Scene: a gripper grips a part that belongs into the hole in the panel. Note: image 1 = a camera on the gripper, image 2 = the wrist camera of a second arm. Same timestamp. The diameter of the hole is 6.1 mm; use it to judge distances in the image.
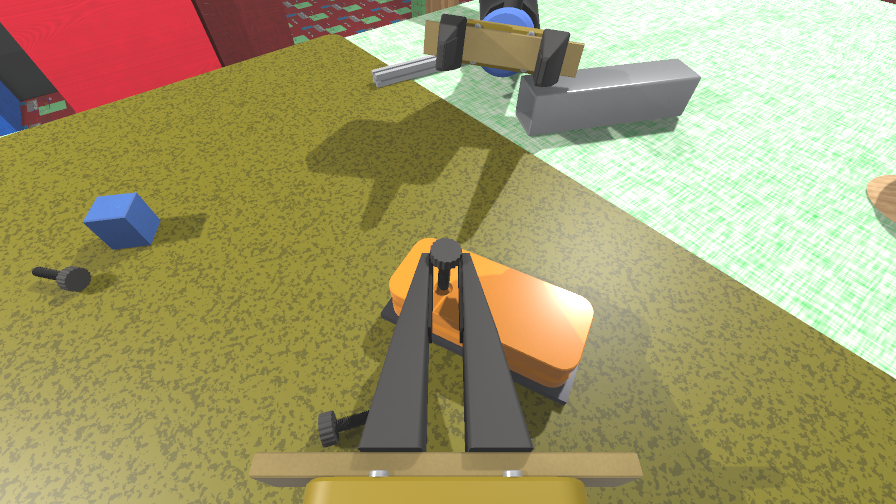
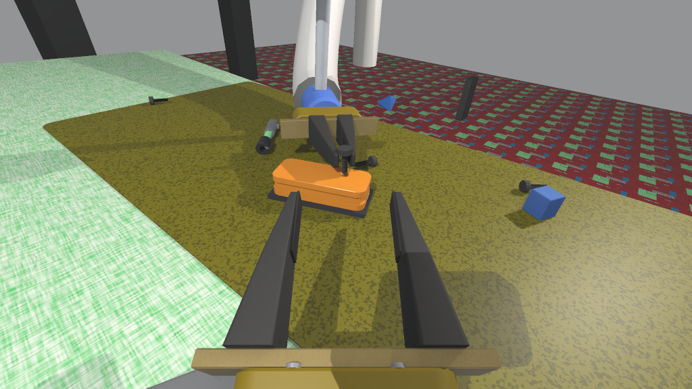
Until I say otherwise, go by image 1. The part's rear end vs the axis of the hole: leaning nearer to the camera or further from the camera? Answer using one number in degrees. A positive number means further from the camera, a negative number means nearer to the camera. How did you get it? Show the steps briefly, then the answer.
Tip at (443, 285)
20 mm back along its center line: (445, 256)
If it were straight, that would be at (443, 256)
The difference has a component of 0.4 px further from the camera
At about 2.09 px/mm, that's 0.4 / 2.09 = 0.2 mm
Its rear end leans asin(0.2 / 20) = 1° that way, so its tip points nearer to the camera
Answer: 1
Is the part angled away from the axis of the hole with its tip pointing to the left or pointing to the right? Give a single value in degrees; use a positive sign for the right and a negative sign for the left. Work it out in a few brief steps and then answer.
Tip at (443, 285)
20 mm back along its center line: (445, 256)
If it were straight, that would be at (443, 256)
The difference has a component of 2.6 px to the right
At about 2.65 px/mm, that's 2.6 / 2.65 = 1.0 mm
Its rear end leans asin(1.0 / 20) = 3° that way, so its tip points to the left
Answer: -3
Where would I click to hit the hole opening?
(443, 288)
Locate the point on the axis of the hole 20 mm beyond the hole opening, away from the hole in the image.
(443, 259)
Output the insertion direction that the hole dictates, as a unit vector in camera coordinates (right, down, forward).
[0.00, 0.62, 0.79]
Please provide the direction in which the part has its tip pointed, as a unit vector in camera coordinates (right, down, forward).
[-0.05, 0.62, 0.78]
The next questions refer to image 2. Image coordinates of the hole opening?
(344, 174)
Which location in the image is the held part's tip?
(344, 172)
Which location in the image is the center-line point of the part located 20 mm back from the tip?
(344, 152)
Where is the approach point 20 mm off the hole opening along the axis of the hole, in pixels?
(345, 154)
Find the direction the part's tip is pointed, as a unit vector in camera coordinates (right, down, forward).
[-0.01, 0.81, 0.59]
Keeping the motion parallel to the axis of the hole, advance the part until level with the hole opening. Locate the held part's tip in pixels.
(344, 174)
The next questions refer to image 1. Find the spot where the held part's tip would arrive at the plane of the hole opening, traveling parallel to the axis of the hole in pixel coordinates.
(443, 288)
